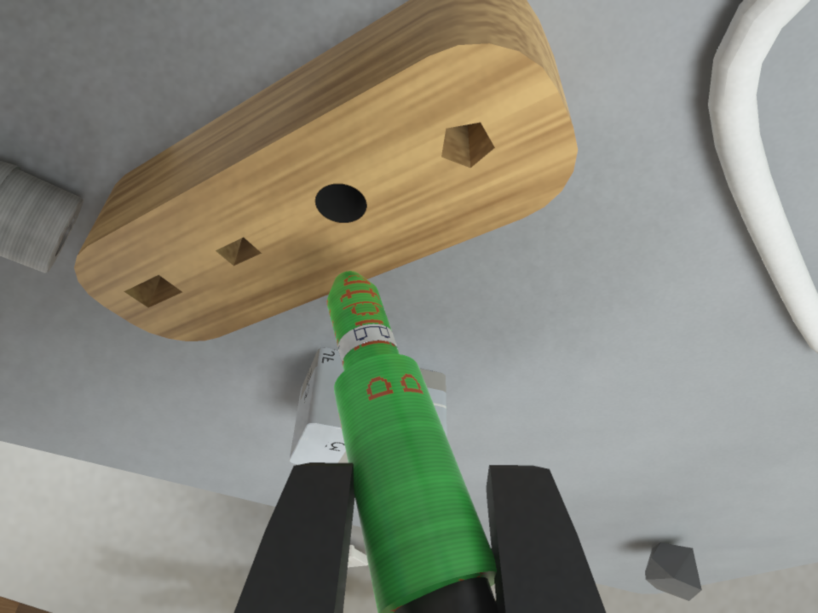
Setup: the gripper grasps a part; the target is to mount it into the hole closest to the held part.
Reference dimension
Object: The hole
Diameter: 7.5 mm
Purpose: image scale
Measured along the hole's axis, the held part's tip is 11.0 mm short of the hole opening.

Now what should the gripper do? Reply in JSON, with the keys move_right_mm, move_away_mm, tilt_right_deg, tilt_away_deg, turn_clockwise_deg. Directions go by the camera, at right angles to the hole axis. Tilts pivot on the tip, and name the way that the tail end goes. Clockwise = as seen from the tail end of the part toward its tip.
{"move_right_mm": -2.3, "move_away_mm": -3.8, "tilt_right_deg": -17, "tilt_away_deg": 3, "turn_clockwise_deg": 0}
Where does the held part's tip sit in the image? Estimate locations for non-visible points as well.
[347, 280]
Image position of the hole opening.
[341, 203]
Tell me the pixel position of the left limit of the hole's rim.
[314, 200]
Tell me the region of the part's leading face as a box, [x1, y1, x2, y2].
[334, 270, 360, 289]
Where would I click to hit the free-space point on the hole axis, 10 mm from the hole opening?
[333, 254]
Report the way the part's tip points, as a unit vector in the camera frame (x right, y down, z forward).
[-0.28, -0.75, 0.60]
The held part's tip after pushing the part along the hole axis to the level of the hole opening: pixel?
[354, 225]
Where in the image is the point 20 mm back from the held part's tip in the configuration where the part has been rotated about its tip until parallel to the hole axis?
[332, 410]
